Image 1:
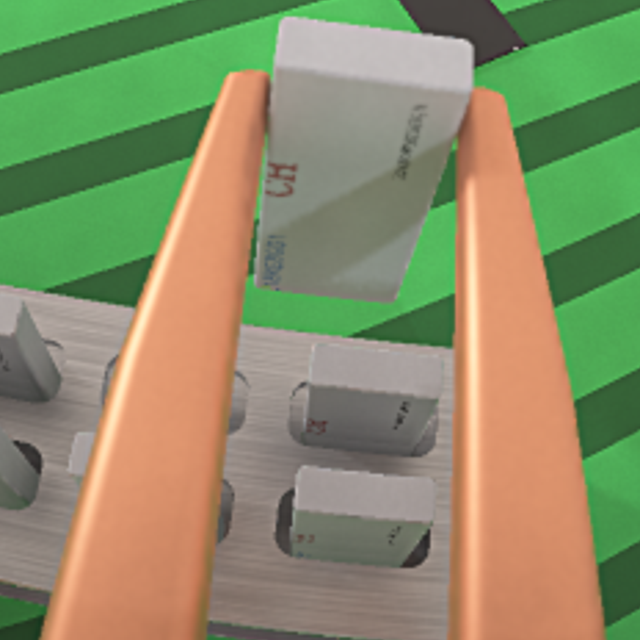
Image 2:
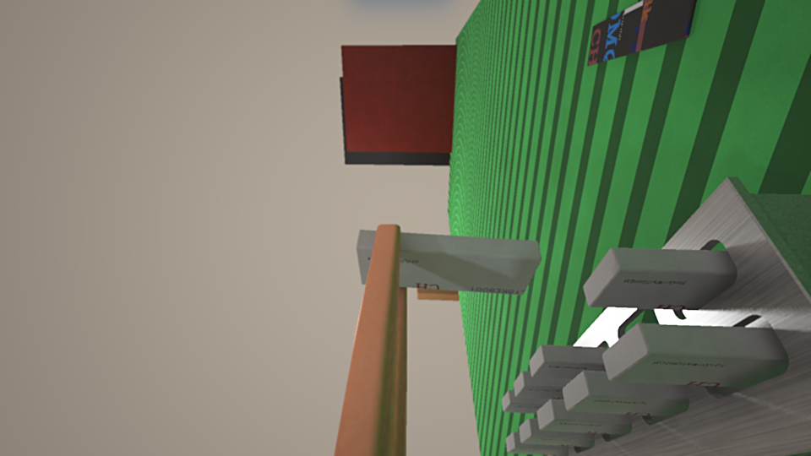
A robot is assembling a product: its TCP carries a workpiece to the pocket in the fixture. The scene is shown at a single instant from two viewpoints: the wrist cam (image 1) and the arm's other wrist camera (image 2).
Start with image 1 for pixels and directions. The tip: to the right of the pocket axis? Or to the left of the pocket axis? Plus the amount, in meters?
Right, 0.0256 m

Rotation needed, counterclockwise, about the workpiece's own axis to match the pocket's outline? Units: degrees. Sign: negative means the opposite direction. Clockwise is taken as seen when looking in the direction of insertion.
-1.7

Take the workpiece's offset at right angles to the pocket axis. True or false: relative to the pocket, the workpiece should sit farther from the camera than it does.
False

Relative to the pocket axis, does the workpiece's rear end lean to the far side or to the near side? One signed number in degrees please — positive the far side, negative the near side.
0.4

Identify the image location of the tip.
(326, 275)

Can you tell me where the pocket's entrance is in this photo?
(174, 394)

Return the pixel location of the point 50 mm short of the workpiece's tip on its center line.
(373, 66)

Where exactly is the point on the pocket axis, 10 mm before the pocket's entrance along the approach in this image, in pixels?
(169, 375)

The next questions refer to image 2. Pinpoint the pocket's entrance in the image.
(636, 332)

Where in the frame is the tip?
(530, 269)

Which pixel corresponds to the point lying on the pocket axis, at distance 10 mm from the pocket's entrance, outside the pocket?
(606, 330)

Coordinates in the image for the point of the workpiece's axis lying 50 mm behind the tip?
(368, 258)

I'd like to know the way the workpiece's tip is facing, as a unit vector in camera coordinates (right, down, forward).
[1.00, 0.06, -0.03]

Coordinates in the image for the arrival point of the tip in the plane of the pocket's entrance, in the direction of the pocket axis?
(665, 273)

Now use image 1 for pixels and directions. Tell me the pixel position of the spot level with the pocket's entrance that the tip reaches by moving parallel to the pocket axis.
(315, 369)

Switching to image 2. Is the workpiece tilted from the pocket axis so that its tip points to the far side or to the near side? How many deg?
Far side, 1.8°

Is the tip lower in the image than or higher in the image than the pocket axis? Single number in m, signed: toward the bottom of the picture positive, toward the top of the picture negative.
-0.0186

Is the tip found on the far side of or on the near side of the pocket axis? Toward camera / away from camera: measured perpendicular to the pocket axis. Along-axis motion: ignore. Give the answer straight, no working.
Near side

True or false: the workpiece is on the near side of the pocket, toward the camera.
True
